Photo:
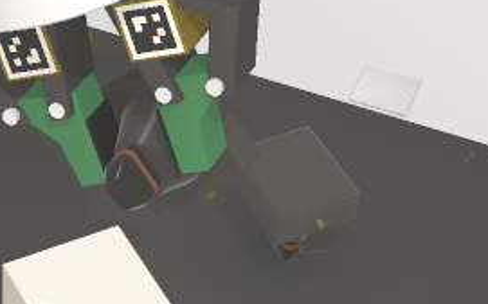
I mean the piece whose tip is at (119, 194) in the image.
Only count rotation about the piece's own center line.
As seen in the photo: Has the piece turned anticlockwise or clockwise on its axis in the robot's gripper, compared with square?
anticlockwise
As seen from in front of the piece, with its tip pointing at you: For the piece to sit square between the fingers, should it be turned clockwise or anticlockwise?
clockwise
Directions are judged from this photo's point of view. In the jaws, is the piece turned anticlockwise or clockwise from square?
anticlockwise
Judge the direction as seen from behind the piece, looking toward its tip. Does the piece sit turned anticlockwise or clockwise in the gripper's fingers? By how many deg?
17° clockwise
